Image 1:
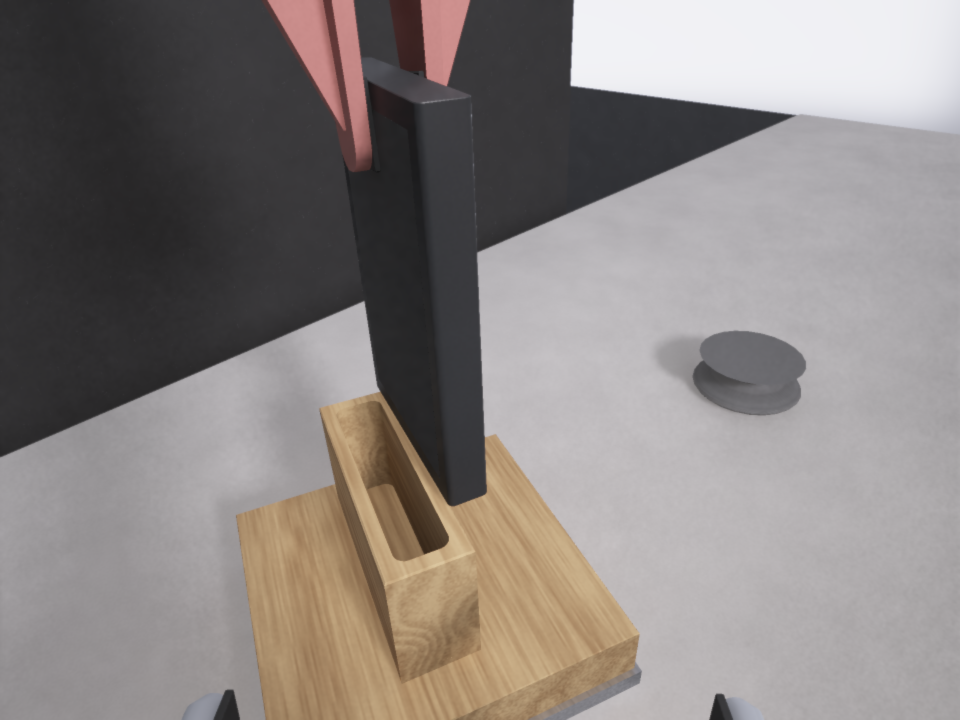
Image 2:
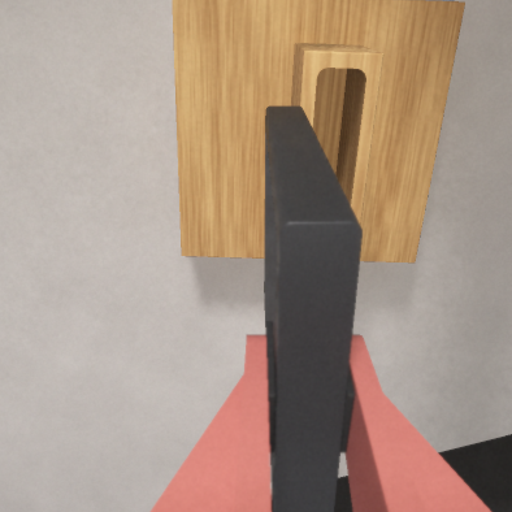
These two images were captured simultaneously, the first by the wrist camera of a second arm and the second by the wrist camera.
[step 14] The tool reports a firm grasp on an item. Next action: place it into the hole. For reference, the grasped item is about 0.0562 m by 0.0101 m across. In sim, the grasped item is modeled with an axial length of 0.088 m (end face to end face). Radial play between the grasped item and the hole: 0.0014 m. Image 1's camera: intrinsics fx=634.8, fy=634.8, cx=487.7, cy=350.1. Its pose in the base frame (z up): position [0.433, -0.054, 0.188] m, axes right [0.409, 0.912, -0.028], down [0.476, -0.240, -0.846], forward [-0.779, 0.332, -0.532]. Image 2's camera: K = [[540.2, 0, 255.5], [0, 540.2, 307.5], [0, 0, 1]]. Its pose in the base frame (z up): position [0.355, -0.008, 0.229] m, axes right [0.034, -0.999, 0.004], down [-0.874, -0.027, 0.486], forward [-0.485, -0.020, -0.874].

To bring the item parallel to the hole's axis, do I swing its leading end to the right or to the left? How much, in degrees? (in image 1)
0.0°
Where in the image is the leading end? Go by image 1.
(425, 432)
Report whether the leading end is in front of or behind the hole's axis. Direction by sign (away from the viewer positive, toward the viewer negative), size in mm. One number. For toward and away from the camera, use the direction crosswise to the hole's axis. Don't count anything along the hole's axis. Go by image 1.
11
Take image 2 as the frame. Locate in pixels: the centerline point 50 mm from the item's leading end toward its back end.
(293, 287)
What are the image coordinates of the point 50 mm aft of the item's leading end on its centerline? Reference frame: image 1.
(407, 259)
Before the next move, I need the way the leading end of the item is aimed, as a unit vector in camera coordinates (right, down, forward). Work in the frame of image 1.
[0.03, 0.85, 0.53]
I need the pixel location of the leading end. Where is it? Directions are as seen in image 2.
(282, 208)
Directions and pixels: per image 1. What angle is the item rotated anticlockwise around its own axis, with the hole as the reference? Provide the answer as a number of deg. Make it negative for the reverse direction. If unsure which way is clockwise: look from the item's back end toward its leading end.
1.9
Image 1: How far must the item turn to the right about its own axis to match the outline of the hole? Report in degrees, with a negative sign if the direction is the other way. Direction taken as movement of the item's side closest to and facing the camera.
-1.9
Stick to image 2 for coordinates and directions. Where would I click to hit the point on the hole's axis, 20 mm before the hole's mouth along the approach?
(341, 204)
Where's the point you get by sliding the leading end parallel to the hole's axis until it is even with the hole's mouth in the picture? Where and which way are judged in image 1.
(426, 435)
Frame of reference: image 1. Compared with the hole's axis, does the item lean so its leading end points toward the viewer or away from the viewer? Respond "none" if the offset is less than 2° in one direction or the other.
none
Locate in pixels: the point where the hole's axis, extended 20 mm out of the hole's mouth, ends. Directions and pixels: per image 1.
(376, 404)
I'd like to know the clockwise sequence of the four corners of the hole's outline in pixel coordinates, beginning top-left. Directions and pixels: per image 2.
(317, 67), (367, 69), (342, 276), (300, 275)
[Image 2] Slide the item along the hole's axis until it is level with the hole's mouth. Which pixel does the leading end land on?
(282, 207)
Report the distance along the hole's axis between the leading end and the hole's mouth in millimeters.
1 mm
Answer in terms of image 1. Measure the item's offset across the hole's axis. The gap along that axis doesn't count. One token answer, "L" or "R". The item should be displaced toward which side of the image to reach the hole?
L
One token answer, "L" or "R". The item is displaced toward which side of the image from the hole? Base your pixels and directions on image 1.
R
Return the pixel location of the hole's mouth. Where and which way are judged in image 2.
(331, 182)
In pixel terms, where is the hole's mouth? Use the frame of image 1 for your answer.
(386, 468)
